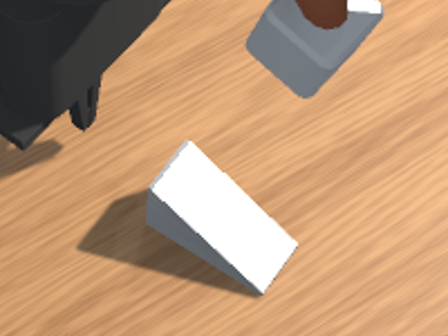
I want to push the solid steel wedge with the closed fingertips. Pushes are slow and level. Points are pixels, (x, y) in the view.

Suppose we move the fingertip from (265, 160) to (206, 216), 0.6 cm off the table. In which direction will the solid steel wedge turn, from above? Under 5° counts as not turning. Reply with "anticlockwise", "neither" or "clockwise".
neither
